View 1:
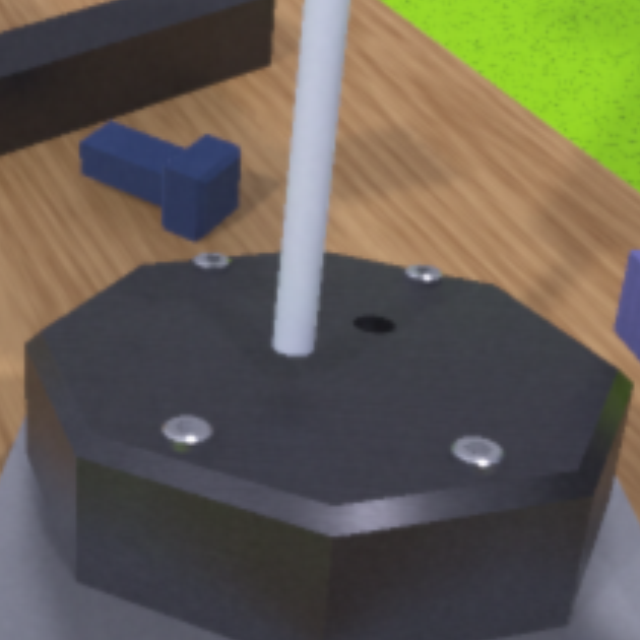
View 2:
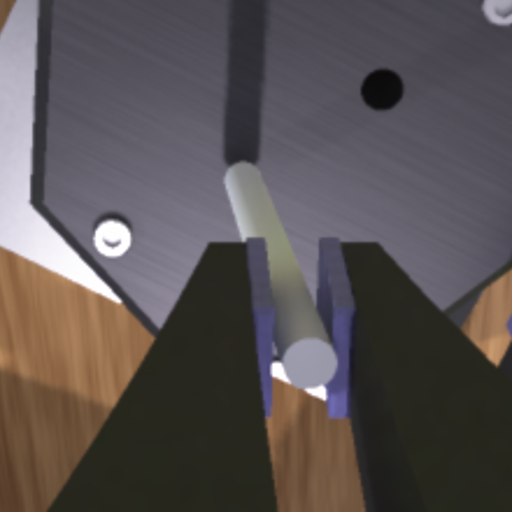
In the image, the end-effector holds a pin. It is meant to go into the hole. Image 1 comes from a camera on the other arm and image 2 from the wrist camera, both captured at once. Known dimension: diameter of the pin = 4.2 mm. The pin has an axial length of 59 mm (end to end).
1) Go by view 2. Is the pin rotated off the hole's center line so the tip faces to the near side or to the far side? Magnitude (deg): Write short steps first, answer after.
Tip at (243, 179)
50 mm back along its center line: (296, 326)
If it were straight, that would be at (265, 356)
The difference has a component of 19.5 px to the near side
At about 11.37 px/mm, that's 19.5 / 11.37 = 1.7 mm
Its rear end leans asin(1.7 / 50) = 2° that way, so its tip points to the far side
So: 2° to the far side
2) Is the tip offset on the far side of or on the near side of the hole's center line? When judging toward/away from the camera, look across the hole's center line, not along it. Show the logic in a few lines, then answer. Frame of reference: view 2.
View 2: tip at (243, 179), hole at (382, 89)
View 1: tip at (293, 347), hole at (374, 324)
Let g be the gap along the axis, d the offset away from view 2's camera, and s the offset to the right in view 2
s ≈ -17.9 mm
In view 2 it looks 1.3 mm out along the axis: 0.26 g + 0.95 d + 0.2 s = 1.3
In view 1 it looks -3.3 mm out along the axis: 0.92 g - 0.25 d + 0.32 s = -3.3
Solving: g = 3.8 mm, d = 4.1 mm
So: far side
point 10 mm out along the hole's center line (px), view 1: (383, 242)
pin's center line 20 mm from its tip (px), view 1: (311, 155)
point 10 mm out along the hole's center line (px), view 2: (393, 111)
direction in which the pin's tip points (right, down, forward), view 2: [-0.05, -0.32, 0.95]
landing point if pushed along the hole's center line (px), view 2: (241, 170)
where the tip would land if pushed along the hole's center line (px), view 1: (290, 380)
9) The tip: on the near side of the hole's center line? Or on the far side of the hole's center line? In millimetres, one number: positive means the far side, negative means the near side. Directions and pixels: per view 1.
-16.4
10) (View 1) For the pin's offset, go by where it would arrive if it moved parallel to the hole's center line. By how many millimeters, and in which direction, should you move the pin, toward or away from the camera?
16.4 mm away from the camera
